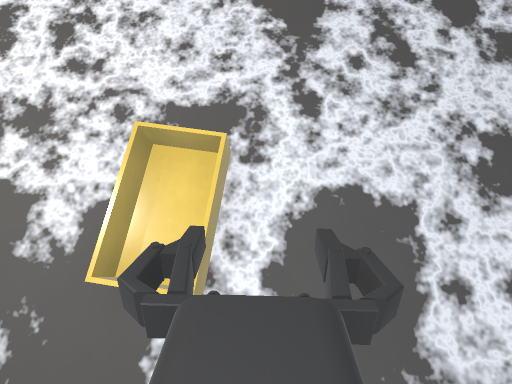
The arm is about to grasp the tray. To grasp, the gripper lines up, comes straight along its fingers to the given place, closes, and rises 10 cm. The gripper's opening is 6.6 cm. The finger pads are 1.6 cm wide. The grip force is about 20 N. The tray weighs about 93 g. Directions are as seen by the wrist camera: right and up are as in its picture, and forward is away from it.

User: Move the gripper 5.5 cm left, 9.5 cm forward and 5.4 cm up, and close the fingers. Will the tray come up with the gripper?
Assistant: Yes.

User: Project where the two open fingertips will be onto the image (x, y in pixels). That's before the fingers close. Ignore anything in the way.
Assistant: (164, 163) and (234, 164)

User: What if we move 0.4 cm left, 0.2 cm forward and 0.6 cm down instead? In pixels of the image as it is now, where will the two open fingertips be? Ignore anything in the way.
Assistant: (200, 246) and (308, 249)

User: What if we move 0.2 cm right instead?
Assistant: (207, 237) and (317, 239)

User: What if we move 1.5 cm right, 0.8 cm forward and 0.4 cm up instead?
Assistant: (231, 229) and (337, 231)

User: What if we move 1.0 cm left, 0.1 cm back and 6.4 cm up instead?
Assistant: (187, 129) and (298, 131)

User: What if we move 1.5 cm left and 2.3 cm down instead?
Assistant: (180, 275) and (290, 278)

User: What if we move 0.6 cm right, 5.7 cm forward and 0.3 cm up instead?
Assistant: (225, 222) and (307, 224)

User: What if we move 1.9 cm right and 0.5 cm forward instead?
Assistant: (237, 235) and (344, 238)

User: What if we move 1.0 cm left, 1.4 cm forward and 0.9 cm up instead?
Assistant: (194, 220) and (296, 222)
